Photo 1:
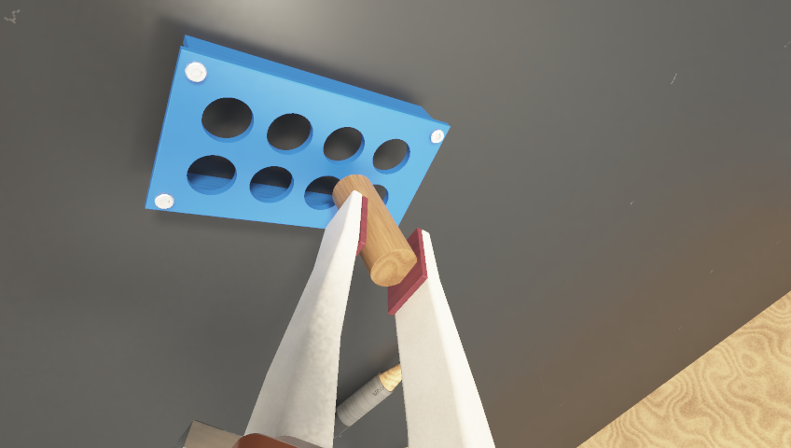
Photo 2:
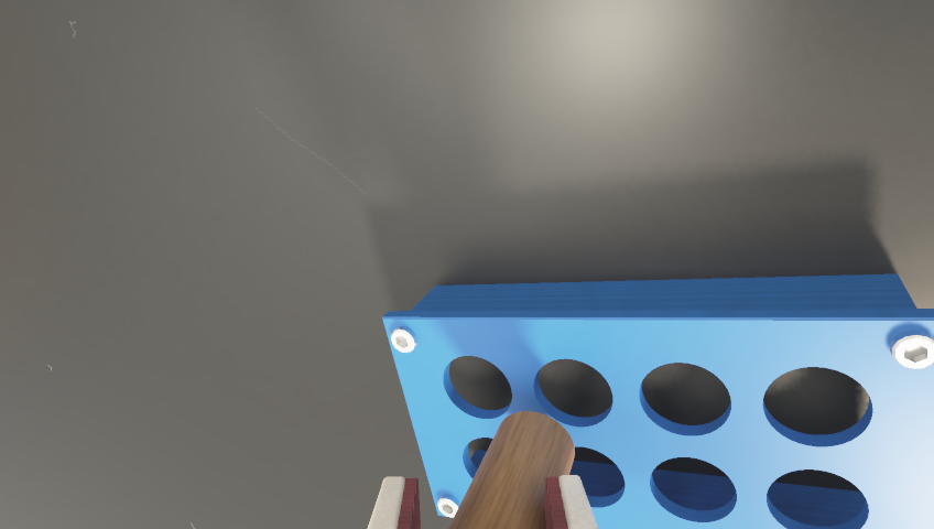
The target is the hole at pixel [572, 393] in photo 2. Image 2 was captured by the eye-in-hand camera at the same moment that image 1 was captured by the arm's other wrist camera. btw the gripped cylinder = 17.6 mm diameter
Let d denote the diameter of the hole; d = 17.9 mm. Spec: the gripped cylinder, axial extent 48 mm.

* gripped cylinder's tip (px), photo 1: [352, 192]
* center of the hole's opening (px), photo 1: [324, 193]
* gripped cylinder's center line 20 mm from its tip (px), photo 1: [368, 220]
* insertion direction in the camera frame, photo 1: [-0.40, -0.60, 0.69]
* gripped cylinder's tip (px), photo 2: [535, 444]
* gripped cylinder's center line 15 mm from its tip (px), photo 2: [515, 493]
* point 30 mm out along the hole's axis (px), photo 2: [532, 489]
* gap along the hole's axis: 8.7 mm
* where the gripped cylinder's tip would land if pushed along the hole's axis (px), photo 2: [546, 420]
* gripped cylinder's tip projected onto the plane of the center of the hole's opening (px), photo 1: [346, 180]
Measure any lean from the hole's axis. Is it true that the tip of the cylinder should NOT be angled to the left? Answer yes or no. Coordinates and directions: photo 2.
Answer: yes
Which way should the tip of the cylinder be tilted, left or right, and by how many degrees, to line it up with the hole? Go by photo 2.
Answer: Right, 2 degrees
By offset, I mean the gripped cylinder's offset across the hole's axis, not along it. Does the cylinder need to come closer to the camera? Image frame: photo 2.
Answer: Yes.
